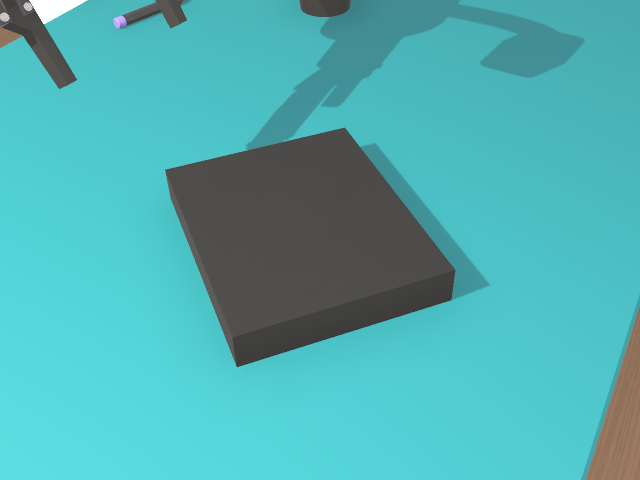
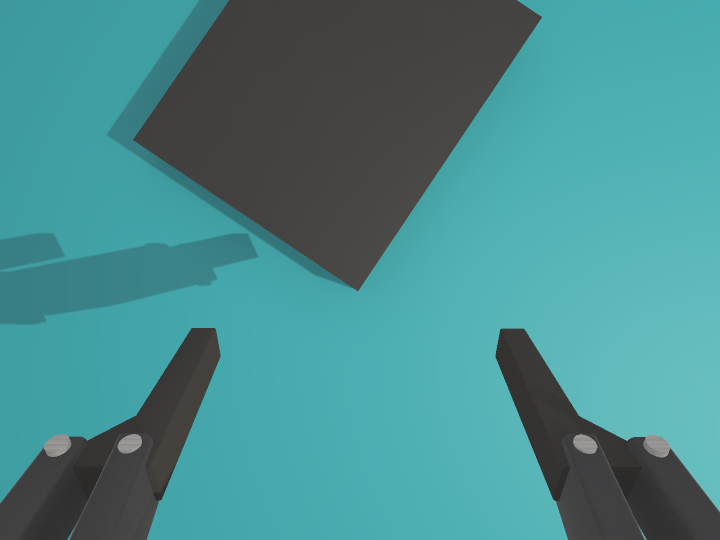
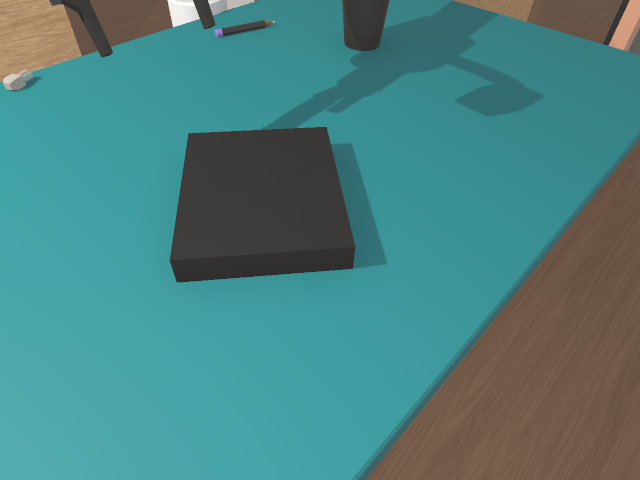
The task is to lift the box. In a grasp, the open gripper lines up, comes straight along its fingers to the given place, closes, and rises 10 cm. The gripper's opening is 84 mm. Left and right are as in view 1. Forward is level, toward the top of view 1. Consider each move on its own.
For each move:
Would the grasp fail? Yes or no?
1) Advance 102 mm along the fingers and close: Yes
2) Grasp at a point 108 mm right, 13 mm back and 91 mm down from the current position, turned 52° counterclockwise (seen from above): Yes
